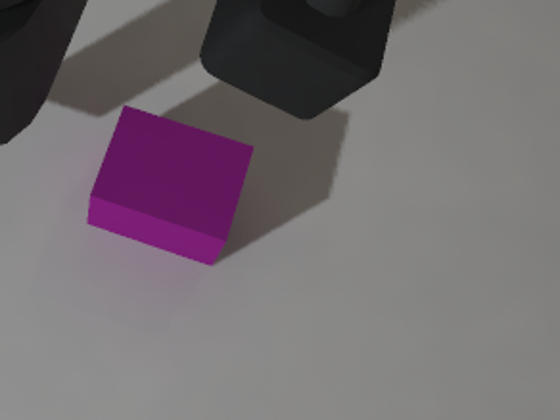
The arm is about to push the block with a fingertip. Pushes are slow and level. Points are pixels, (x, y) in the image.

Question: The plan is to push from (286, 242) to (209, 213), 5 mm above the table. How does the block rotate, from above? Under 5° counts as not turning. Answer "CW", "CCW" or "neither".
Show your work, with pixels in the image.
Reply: In the image, it goes mostly left.
The center of mass is at (168, 186). Projected to the push's height, it's at (165, 195).
The push's line passes through the center of mass.
Pushing left, through the center of mass, slides it with almost no turn.
Answer: neither
